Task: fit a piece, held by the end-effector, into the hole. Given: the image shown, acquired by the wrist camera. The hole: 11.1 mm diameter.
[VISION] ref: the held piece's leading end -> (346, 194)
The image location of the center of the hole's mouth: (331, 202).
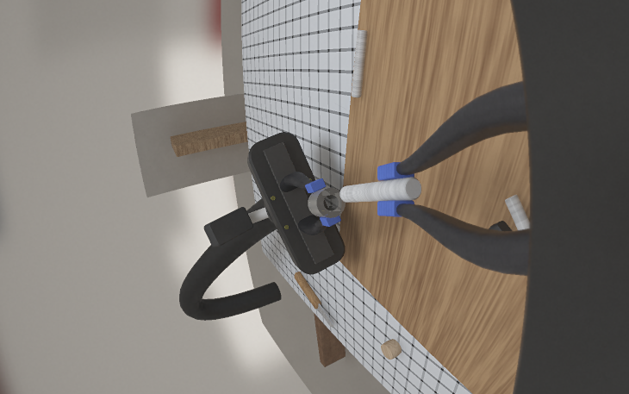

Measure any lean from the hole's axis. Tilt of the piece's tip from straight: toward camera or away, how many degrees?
Toward, 5°
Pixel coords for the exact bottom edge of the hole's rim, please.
(331, 210)
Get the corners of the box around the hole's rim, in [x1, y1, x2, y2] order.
[323, 195, 338, 210]
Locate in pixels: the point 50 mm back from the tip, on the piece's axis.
(389, 190)
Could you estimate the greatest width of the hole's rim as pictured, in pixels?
16 px
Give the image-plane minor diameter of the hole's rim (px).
15 px
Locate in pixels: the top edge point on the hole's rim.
(330, 195)
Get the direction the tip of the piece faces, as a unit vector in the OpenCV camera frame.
[-0.48, -0.01, 0.88]
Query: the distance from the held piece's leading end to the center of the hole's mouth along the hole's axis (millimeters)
29 mm
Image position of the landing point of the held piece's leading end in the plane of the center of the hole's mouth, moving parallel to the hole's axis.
(333, 195)
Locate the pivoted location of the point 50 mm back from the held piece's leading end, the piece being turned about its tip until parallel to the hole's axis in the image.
(381, 190)
